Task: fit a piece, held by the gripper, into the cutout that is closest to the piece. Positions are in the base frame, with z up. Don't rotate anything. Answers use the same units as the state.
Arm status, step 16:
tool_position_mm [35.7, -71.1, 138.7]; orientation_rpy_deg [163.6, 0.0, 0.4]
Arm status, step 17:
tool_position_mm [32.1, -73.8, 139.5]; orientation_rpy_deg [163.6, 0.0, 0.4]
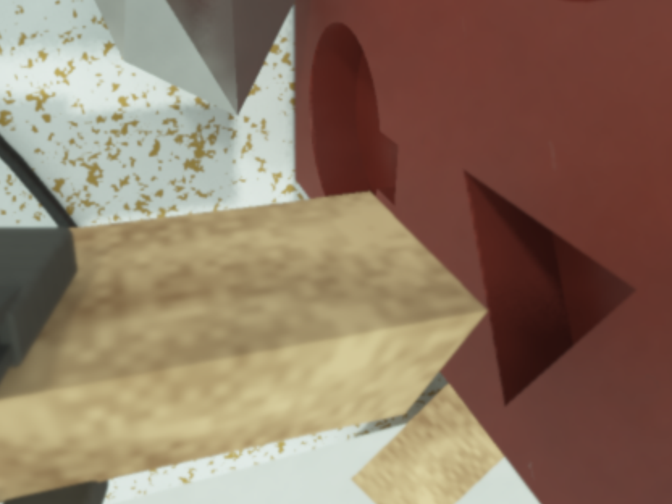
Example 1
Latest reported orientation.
[163.6, 0.0, 0.4]
